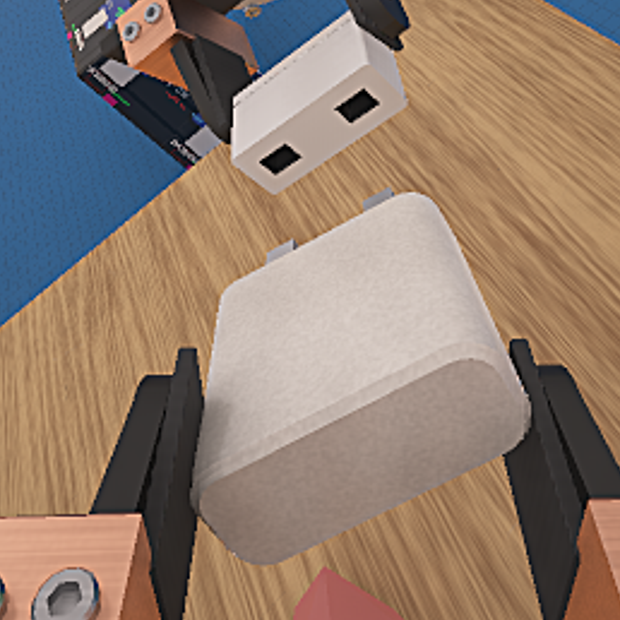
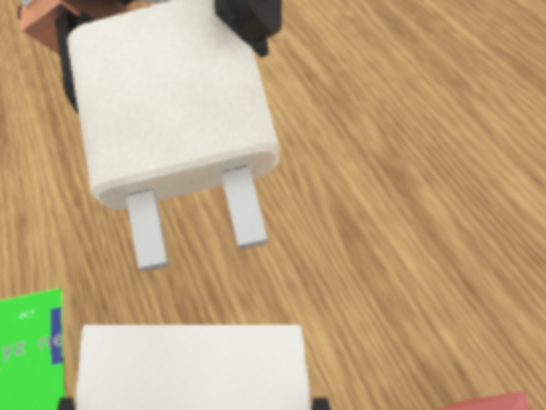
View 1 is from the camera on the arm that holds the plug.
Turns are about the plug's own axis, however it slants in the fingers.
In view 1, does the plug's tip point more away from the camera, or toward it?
Away
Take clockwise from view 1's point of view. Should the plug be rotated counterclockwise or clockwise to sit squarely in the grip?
Clockwise
